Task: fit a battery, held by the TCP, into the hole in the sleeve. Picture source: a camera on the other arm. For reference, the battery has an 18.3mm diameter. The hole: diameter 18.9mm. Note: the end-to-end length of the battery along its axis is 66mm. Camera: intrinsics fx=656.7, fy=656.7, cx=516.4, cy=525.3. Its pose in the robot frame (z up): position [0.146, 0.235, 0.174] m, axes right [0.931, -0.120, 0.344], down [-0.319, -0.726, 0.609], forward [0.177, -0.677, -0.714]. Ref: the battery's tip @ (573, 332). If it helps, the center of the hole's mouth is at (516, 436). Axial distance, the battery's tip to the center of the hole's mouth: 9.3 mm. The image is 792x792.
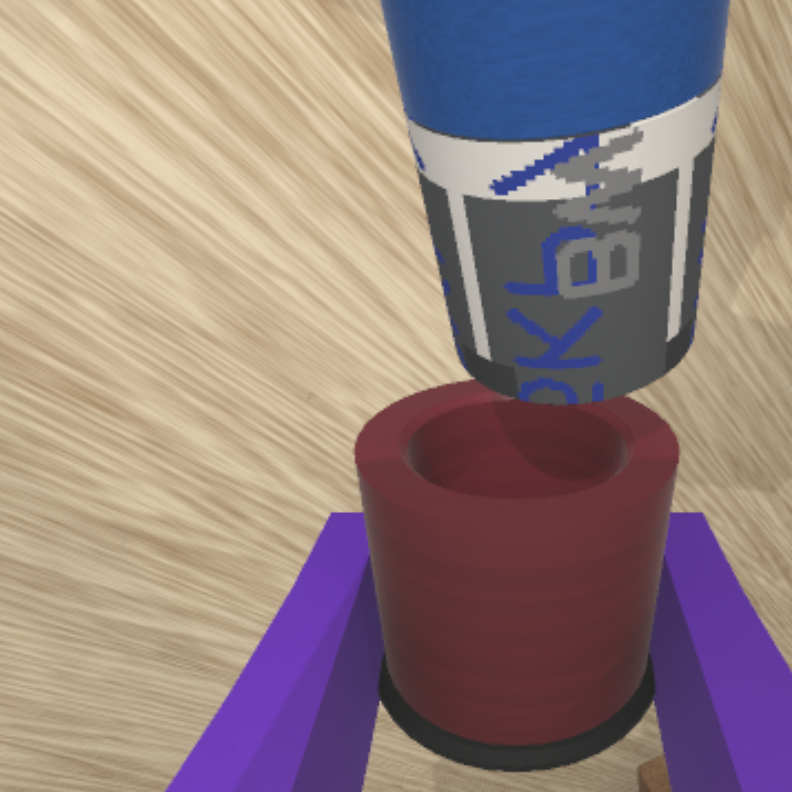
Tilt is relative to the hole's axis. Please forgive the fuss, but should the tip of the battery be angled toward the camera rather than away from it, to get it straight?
Yes
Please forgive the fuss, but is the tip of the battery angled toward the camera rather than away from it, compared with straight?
No
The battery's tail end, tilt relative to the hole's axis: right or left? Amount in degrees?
left, 5.9°
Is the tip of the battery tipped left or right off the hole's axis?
right
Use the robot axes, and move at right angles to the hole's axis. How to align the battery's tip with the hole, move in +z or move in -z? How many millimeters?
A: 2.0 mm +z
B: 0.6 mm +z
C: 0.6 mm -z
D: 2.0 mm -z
D
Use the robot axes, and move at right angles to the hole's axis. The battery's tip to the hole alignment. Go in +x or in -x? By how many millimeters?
-x, 3.9 mm
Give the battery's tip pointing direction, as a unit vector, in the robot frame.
[0.03, -0.99, -0.11]
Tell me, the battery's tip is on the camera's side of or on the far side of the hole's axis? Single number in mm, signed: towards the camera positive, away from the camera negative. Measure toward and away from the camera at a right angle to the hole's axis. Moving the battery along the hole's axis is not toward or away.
0.4
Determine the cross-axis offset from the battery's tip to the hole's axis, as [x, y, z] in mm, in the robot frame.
[-3.9, 0.4, -2.0]
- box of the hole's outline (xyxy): [406, 393, 627, 493]
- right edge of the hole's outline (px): (626, 439)
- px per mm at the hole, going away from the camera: 5.3
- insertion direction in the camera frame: [0.00, 0.83, 0.57]
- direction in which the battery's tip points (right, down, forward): [0.11, 0.64, 0.76]
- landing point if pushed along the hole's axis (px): (567, 439)
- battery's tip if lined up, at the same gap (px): (516, 329)
